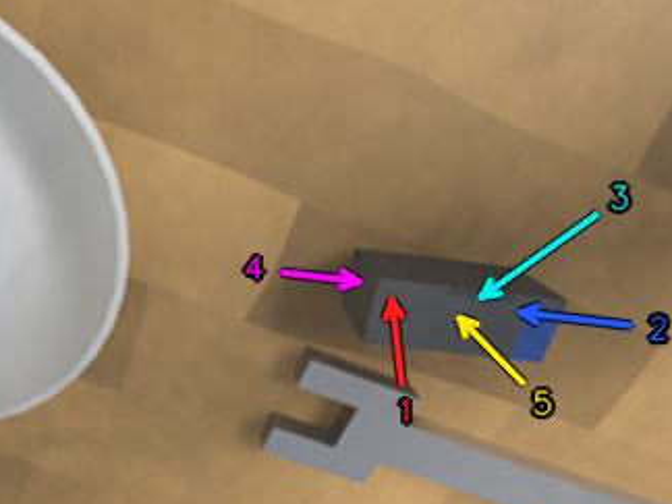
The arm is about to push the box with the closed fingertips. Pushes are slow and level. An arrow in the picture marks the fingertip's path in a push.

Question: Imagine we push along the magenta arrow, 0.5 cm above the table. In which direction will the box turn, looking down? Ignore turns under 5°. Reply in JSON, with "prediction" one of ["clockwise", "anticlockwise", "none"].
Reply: {"prediction": "none"}

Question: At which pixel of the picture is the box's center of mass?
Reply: (444, 303)
